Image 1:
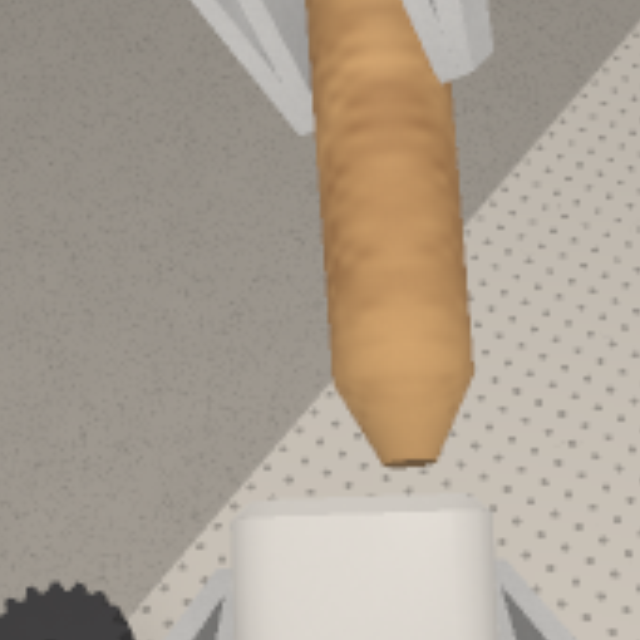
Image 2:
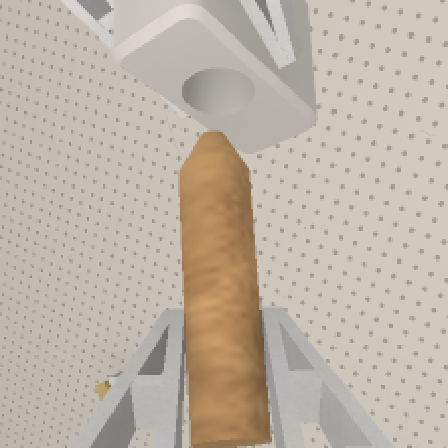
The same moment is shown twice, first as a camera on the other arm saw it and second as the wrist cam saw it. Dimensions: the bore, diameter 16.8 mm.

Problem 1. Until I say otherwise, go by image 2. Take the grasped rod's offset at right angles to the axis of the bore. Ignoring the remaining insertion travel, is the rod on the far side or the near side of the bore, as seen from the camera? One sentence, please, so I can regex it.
It is on the far side.

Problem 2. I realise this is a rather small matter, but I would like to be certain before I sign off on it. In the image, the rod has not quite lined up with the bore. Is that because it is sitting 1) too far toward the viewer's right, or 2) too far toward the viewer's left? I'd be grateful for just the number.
2

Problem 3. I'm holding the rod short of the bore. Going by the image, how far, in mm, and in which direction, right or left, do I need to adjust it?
1.8 mm, right

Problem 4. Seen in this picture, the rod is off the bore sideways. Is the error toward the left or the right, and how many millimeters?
Toward the left, 1.8 mm

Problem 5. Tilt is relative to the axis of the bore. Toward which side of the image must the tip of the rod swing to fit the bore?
Right
